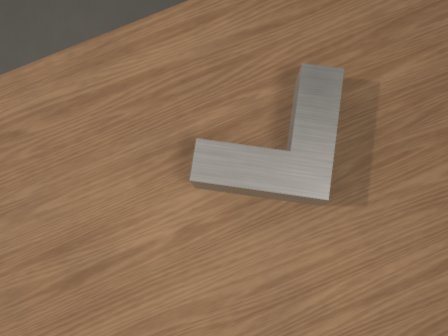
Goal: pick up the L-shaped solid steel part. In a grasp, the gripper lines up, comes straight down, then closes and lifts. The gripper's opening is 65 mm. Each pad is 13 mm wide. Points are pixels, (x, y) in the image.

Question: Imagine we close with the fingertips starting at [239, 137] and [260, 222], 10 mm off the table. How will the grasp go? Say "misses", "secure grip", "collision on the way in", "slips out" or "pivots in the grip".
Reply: pivots in the grip
